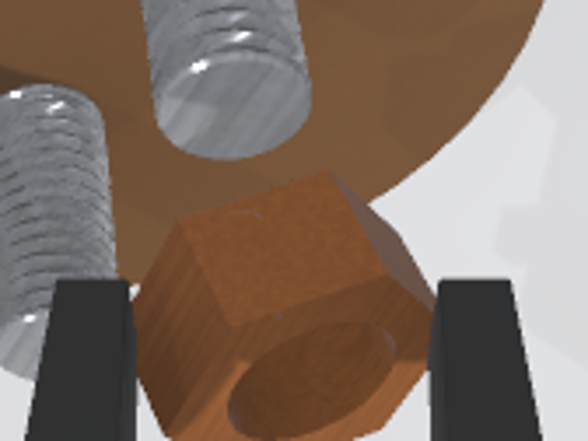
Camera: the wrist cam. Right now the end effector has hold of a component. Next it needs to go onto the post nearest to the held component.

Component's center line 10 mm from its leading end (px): [311, 380]
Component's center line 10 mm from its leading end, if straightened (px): [275, 393]
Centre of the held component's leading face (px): [258, 276]
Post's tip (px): [234, 111]
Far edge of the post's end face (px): [241, 160]
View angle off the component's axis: 55°
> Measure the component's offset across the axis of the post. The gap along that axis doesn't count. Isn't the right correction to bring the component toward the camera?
Yes
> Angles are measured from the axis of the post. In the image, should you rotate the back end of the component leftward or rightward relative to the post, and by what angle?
Leftward, 15°
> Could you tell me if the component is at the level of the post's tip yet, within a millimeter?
No
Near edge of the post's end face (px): [226, 58]
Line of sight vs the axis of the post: 50°
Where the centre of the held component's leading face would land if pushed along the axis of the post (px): [241, 160]
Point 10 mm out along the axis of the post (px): [250, 220]
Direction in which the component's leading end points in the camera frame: [-0.38, -0.77, 0.52]
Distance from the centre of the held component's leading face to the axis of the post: 5.7 mm
